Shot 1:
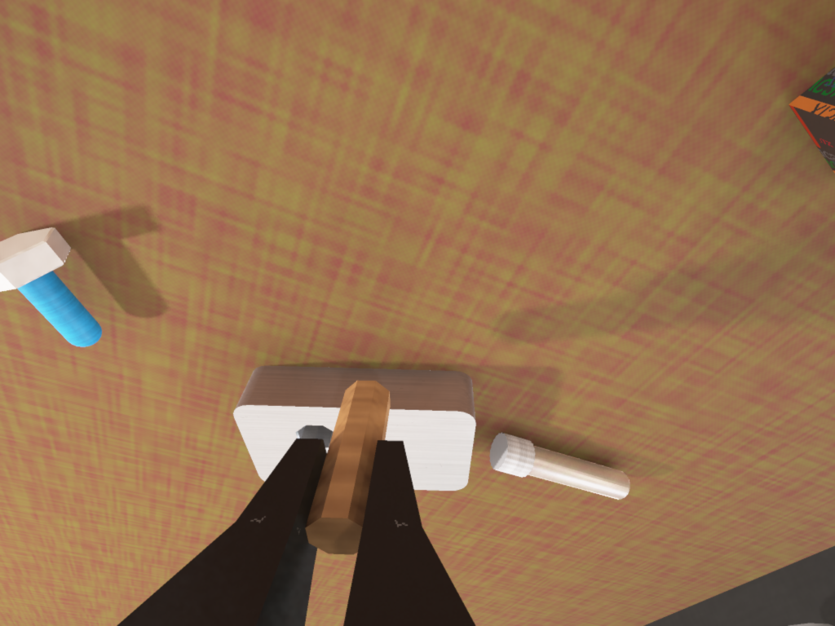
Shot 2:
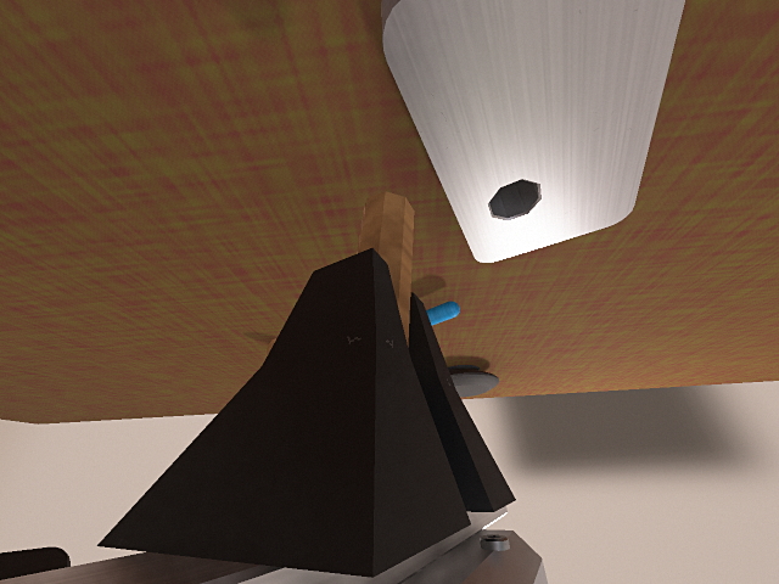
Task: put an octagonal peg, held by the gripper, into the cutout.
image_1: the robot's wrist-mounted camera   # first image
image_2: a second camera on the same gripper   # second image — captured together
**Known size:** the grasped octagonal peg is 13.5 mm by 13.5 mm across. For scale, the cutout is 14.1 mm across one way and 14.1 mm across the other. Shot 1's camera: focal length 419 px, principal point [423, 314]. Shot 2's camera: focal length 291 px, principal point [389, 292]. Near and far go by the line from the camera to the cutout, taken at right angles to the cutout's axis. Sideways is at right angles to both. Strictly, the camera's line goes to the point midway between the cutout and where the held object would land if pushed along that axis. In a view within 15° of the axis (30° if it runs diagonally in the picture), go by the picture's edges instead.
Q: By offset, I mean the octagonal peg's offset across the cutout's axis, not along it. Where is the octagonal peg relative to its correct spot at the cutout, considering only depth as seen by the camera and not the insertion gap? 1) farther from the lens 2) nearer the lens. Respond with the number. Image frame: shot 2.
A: 2
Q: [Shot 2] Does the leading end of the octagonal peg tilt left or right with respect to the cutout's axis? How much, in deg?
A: Right, 7.2°
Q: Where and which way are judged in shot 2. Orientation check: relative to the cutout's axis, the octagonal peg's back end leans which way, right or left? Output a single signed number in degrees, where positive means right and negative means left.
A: -7.2
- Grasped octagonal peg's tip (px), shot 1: [368, 397]
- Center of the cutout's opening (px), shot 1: [317, 438]
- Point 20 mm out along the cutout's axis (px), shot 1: [303, 488]
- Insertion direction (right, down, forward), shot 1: [0.03, -0.62, 0.79]
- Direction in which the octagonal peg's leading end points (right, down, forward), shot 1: [0.04, -0.51, 0.86]
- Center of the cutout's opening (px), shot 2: [514, 201]
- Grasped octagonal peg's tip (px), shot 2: [388, 211]
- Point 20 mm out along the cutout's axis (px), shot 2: [533, 250]
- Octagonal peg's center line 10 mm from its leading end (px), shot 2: [385, 239]
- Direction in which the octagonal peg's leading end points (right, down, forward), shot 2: [0.07, -0.88, 0.48]
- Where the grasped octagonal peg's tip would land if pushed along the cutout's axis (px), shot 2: [387, 192]
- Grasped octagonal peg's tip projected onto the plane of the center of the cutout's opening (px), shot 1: [371, 378]
